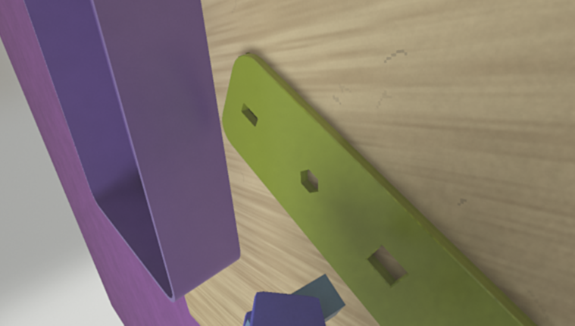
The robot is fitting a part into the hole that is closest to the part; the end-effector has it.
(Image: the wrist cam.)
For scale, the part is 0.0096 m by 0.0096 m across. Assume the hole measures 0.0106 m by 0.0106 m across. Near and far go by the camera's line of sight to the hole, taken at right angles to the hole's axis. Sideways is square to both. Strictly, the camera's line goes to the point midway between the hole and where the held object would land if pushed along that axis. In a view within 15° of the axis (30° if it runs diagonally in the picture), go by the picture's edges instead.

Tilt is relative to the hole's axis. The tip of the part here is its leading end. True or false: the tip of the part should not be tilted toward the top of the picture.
False

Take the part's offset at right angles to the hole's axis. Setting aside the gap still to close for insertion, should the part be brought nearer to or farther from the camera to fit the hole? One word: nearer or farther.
nearer

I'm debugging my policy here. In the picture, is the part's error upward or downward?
Upward

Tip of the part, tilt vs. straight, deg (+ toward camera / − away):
4.5°

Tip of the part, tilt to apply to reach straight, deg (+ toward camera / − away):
-4.5°
